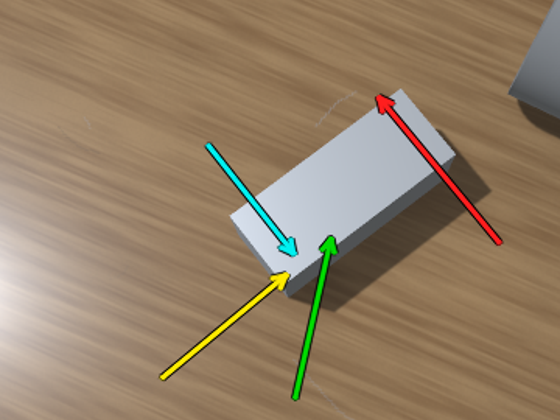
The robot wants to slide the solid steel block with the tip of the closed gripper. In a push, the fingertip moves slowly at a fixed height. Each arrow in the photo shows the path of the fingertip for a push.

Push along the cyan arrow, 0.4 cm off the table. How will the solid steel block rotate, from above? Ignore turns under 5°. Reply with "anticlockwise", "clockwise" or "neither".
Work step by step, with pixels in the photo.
The push goes from [208, 145] to [293, 253].
In the photo, it goes mostly down.
The center of mass is at [342, 196]. Projected to the push's height, it's at [342, 201].
The push's line passes left of the center of mass.
Pushing down, left of the center of mass, turns it counterclockwise.
Answer: anticlockwise
